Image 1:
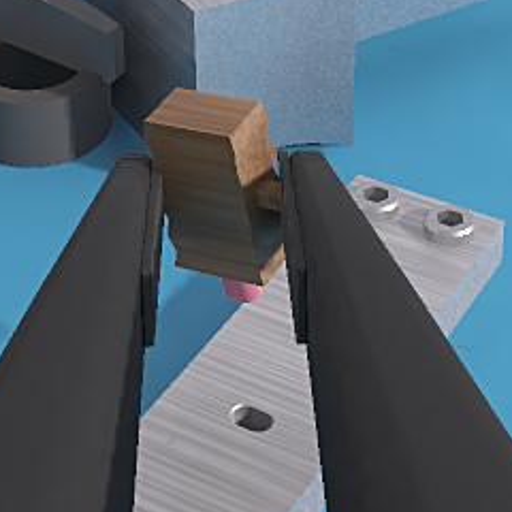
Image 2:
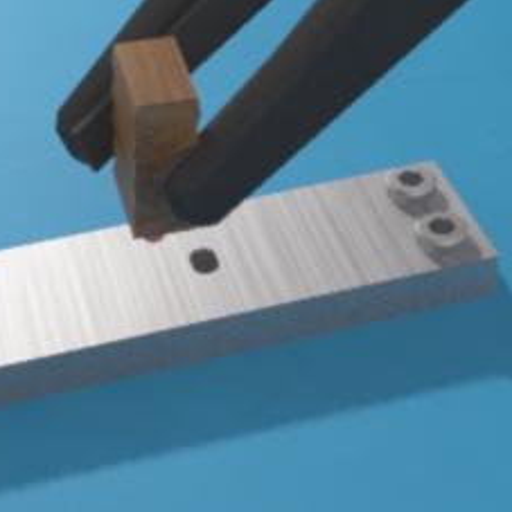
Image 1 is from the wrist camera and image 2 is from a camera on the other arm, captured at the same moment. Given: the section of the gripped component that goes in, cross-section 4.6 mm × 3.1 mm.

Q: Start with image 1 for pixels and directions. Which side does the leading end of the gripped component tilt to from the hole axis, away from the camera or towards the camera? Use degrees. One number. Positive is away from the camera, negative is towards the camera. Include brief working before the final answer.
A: Leading end at [243, 293]
20 mm back along its center line: [211, 153]
If it were straight, that would be at [240, 151]
The difference has a component of 0.8 px away from the camera
At about 5.19 px/mm, that's 0.8 / 5.19 = 0.2 mm
Its top leans asin(0.2 / 20) = 1° that way, so its leading end points towards the camera
So: -1
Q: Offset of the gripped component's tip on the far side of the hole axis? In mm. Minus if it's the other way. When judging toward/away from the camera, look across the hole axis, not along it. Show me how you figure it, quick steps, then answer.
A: Image 1: leading end at [243, 293], hole at [251, 417]
Image 2: leading end at [151, 231], hole at [204, 260]
Let g be the gap along the axis, d the offset away from image 1's camera, and s the offset to the right in image 1
s ≈ -0.7 mm
In image 1 it looks 13.9 mm out along the axis: 0.73 g + 0.69 d = 13.9
In image 2 it looks 4.1 mm out along the axis: 0.76 g - 0.44 d + 0.48 s = 4.1
Solving: g = 10.9 mm, d = 8.7 mm
So: +8.7
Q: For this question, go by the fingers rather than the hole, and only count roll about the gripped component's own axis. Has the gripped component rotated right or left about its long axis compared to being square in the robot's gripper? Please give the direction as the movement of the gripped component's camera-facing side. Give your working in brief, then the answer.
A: Across its leading end, its midline runs from [228, 290] to [258, 297]
Square in the fingers, that would run from [226, 296] to [260, 291]
So it's rolled about 31° left
So: Left
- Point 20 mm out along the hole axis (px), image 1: [248, 280]
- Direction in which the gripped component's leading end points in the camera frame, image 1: [0.20, 0.86, 0.46]
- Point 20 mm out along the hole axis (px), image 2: [193, 136]
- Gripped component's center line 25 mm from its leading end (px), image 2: [155, 74]
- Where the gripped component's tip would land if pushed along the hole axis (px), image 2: [159, 297]
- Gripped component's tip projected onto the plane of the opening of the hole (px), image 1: [244, 365]
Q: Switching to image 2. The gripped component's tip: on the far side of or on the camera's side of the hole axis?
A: Camera's side
